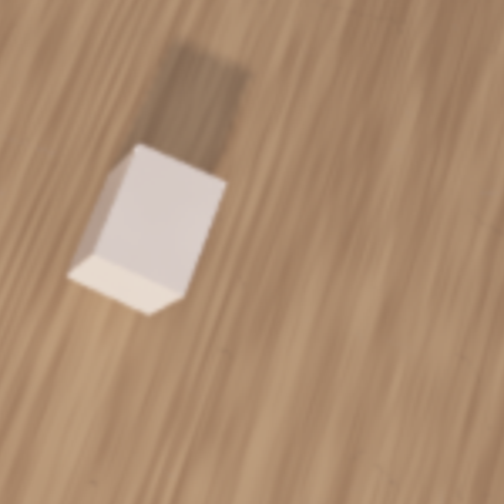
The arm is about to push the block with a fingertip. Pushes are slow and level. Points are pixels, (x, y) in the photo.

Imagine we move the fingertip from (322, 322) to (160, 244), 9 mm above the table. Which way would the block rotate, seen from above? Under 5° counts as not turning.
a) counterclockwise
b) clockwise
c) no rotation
c
